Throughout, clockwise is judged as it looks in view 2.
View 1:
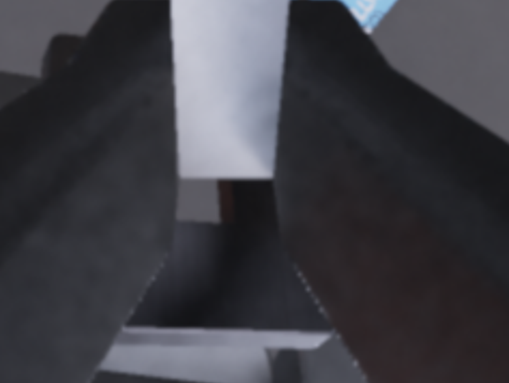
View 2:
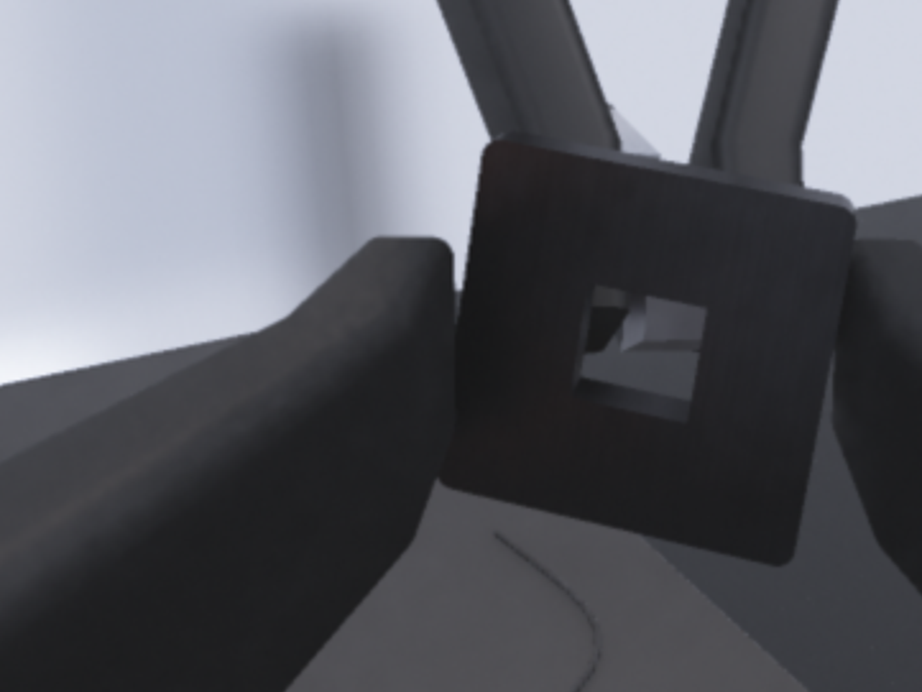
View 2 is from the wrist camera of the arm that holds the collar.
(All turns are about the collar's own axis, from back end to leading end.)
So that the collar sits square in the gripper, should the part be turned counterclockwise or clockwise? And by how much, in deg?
Counterclockwise, 9 degrees

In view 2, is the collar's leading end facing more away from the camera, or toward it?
Away
